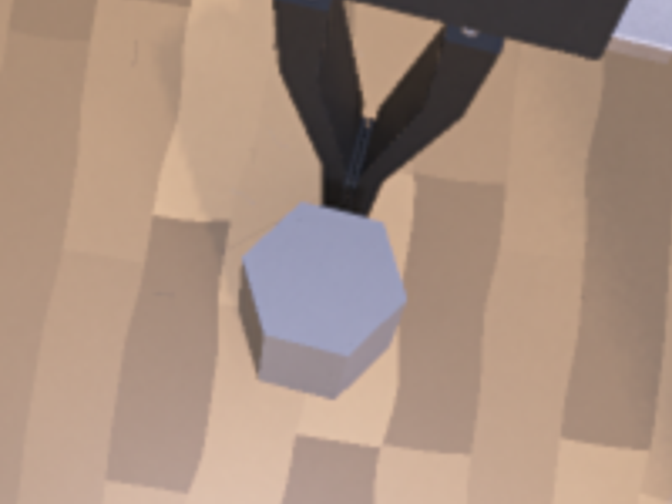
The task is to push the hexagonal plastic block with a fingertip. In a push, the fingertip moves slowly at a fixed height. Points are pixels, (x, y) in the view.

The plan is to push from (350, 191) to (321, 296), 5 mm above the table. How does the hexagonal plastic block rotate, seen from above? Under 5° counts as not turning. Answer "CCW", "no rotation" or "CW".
no rotation
